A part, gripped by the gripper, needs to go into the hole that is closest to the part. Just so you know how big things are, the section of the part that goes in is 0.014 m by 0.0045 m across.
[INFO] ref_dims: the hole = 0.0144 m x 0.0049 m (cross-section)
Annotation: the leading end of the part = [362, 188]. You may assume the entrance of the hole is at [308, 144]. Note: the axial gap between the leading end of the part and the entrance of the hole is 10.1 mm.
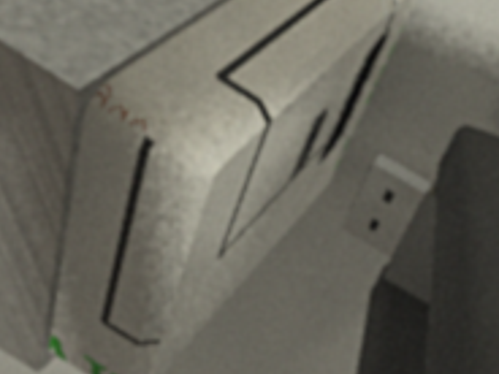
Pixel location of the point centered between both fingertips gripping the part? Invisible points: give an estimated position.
[477, 240]

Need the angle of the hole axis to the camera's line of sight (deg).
80

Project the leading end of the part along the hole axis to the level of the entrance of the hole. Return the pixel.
[305, 151]

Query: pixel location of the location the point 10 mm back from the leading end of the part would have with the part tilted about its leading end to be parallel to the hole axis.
[419, 224]

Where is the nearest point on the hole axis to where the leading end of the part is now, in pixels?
[366, 181]
